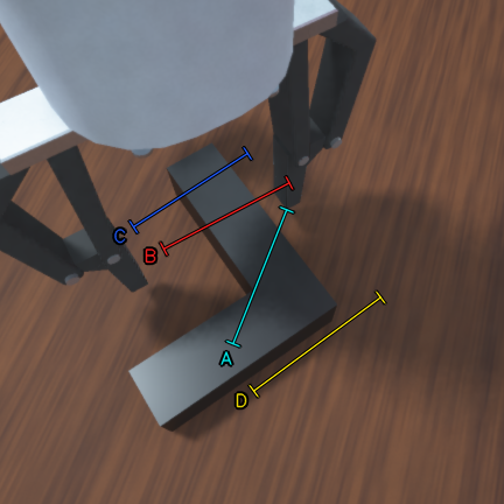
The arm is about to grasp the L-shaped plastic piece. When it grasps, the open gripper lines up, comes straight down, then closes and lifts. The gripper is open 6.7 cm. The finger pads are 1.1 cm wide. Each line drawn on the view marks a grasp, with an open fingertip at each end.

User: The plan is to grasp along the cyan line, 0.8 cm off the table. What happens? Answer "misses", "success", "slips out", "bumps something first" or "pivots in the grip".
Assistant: bumps something first
